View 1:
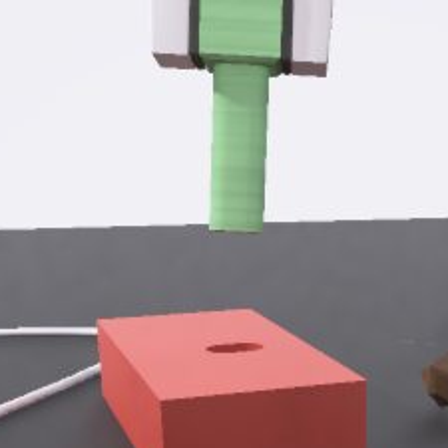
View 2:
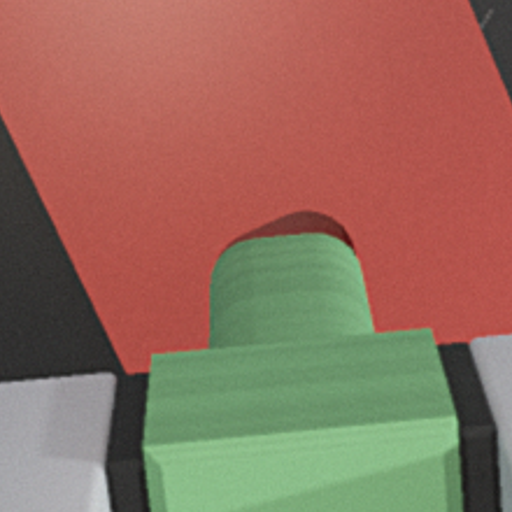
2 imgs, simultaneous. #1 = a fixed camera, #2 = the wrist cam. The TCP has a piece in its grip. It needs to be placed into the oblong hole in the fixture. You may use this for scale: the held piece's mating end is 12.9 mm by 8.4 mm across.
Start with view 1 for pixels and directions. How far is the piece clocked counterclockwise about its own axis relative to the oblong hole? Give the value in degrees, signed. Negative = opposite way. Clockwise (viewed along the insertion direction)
-19

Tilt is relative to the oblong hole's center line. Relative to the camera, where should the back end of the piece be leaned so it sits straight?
Toward the camera

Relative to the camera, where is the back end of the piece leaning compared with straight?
Away from the camera

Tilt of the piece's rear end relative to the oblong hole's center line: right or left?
Right

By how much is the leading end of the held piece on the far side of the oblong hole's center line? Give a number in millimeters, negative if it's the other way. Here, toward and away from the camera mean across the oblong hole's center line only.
-3.9

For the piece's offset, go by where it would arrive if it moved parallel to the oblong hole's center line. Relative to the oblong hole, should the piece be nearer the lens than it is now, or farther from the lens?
Farther
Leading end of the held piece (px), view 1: (236, 231)
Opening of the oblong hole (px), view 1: (234, 347)
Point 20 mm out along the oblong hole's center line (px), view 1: (231, 267)
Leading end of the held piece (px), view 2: (286, 283)
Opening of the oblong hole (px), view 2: (284, 271)
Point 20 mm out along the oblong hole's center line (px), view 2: (301, 306)
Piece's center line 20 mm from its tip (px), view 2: (294, 369)
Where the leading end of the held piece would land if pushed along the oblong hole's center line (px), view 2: (263, 235)
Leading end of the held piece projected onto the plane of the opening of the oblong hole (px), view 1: (240, 351)

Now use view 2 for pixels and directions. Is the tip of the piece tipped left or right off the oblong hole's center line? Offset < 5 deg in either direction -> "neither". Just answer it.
neither

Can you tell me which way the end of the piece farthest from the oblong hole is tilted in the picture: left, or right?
Left
